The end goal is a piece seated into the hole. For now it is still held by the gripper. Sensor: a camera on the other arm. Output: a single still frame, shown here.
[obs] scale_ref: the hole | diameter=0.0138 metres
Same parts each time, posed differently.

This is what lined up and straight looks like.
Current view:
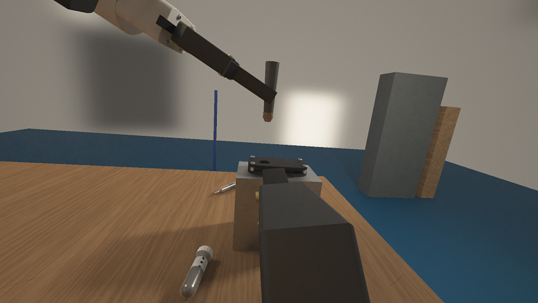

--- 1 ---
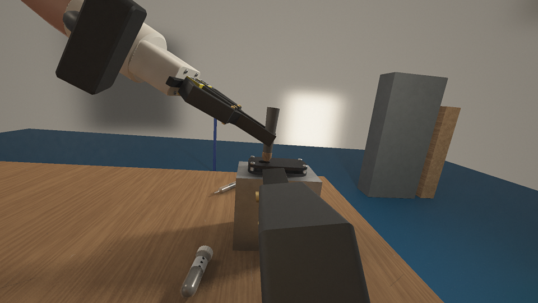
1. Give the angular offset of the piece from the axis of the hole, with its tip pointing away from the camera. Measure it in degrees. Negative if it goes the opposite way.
-6

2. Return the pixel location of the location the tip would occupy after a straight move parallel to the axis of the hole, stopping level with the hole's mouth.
(266, 161)

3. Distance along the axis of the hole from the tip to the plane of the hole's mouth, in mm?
0.9 mm

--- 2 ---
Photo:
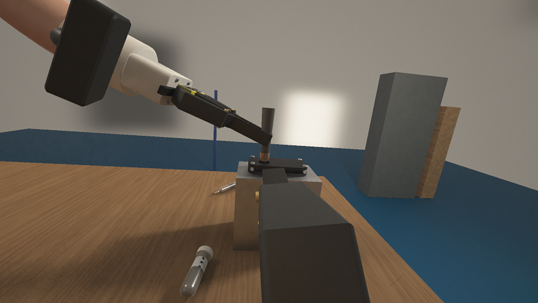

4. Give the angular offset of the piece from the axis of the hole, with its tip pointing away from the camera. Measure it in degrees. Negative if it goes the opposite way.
-2

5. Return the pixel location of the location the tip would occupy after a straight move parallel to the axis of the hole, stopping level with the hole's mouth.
(264, 161)

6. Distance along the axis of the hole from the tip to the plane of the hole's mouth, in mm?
0.3 mm
